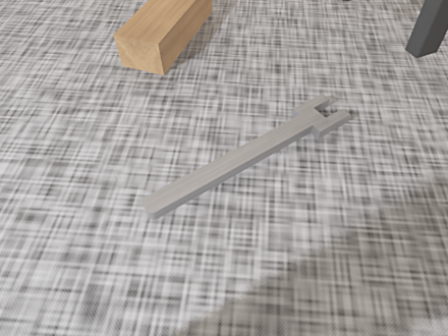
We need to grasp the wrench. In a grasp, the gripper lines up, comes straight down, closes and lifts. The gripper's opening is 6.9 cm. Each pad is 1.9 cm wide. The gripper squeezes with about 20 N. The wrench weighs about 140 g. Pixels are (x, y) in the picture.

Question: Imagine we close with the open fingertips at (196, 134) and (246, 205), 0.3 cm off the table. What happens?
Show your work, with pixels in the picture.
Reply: Way in: clear.
The fingers overlap it by 0.4 cm from their tips.
Width at the pads: 1.3 cm
Once gripped, the pads press on it head-on.
Weight: about 140 g
Center of mass: (260, 148), 3.2 cm horizontally from the middle of where it's gripped
The pads can hold that.
Answer: It's held firmly, and lifts cleanly.
